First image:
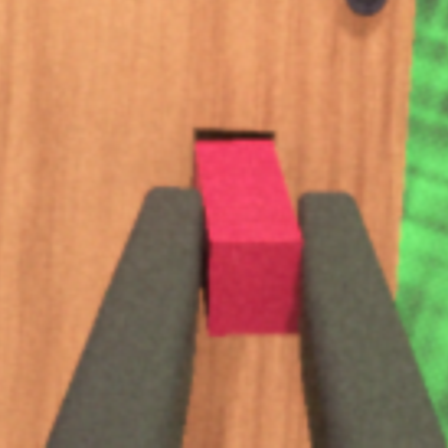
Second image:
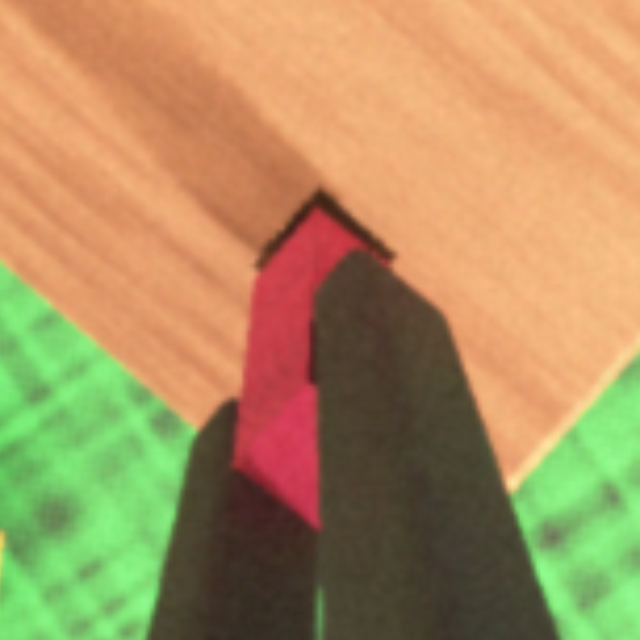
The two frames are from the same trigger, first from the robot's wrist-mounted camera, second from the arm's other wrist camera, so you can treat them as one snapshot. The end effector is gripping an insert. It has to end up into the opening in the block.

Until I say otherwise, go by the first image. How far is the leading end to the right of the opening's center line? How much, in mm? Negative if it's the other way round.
0.1

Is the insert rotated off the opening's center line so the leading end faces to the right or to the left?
Left

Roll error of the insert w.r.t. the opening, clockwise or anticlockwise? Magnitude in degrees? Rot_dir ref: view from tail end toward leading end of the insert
Anticlockwise, 2.0°

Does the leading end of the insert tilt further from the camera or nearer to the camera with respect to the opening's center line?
Further

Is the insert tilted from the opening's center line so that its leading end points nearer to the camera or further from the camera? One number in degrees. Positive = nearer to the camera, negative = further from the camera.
-2.1
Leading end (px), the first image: (233, 180)
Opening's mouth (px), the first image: (232, 170)
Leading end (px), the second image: (323, 274)
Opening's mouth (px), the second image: (324, 259)
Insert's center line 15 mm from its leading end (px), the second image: (319, 380)
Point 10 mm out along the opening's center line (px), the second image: (323, 315)
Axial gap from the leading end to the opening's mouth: 2.6 mm
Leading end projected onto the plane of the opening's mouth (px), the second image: (323, 260)
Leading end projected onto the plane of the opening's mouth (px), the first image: (233, 170)
